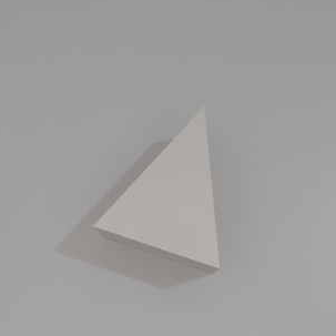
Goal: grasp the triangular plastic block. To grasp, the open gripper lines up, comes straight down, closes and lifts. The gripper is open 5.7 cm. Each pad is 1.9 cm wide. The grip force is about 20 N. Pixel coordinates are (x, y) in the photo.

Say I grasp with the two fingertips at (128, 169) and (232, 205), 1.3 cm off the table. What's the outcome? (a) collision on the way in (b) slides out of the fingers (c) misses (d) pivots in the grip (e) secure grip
e
